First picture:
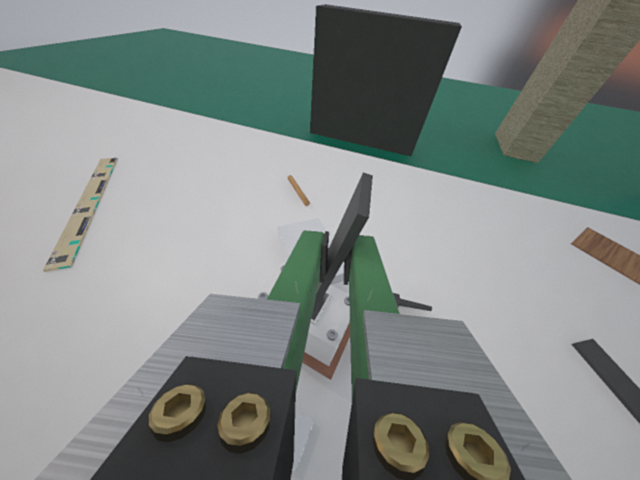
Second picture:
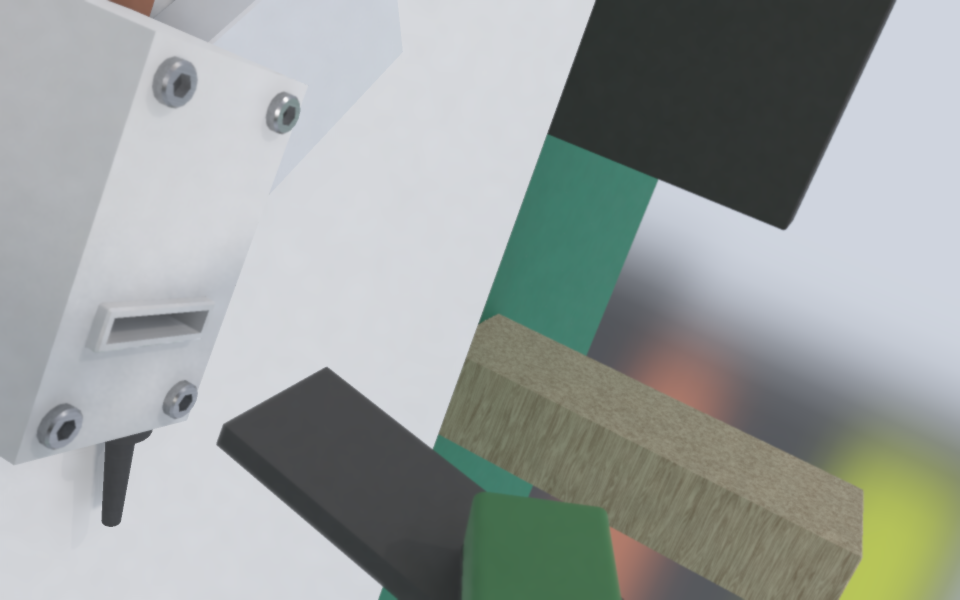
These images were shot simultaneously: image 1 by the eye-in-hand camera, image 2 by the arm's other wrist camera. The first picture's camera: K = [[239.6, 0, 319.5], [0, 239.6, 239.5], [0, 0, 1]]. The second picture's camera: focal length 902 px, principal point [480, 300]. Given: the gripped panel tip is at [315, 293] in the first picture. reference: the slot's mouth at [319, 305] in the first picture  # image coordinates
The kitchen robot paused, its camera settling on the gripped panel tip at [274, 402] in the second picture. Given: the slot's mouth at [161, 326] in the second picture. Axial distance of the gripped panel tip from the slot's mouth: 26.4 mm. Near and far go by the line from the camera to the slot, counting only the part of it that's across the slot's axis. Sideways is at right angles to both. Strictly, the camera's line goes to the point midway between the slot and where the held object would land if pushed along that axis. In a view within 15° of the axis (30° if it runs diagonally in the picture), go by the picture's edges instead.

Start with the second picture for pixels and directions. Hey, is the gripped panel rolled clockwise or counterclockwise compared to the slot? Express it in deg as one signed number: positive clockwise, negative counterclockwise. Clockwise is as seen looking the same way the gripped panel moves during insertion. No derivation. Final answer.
-17
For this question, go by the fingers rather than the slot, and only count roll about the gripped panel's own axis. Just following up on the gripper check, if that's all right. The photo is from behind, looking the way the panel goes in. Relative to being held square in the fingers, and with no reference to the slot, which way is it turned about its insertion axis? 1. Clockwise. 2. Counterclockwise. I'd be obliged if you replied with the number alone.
1
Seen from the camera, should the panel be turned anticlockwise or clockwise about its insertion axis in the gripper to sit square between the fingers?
Anticlockwise
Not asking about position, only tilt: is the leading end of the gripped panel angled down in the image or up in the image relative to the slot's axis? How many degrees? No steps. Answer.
up, 9 deg
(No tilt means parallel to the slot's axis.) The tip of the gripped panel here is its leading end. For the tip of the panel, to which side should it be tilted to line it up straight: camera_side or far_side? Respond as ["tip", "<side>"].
["tip", "far_side"]
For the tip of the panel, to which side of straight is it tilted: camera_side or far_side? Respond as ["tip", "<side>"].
["tip", "camera_side"]
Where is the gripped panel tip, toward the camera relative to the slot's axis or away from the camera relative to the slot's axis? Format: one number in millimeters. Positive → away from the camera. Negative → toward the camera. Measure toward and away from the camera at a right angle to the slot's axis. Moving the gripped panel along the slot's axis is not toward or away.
-7.2
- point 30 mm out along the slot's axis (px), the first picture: [323, 281]
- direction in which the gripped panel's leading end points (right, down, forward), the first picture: [-0.23, 0.59, 0.77]
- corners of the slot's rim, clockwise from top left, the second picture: [114, 317], [209, 310], [201, 333], [105, 344]
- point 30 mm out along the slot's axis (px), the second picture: [318, 414]
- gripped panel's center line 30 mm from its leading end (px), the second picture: [443, 539]
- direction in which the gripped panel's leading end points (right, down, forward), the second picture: [-0.79, -0.56, 0.26]
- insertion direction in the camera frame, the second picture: [-0.86, -0.41, 0.29]
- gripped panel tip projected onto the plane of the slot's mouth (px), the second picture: [130, 321]
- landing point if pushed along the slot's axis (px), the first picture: [312, 313]
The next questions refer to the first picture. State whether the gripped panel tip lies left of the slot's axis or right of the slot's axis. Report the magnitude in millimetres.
left, 3.8 mm
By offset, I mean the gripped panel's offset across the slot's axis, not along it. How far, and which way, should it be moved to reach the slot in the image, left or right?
3.8 mm right
